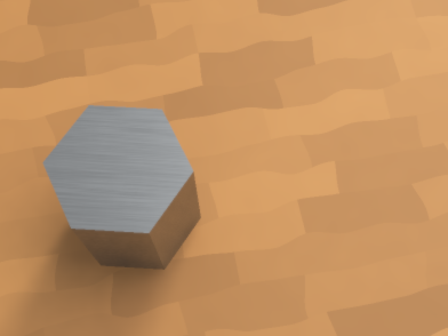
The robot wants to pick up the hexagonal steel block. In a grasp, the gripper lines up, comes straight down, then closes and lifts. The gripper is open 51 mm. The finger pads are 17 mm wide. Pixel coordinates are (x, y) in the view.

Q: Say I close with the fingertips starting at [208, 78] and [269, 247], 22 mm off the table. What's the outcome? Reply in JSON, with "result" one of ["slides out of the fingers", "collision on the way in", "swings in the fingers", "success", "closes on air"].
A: {"result": "closes on air"}
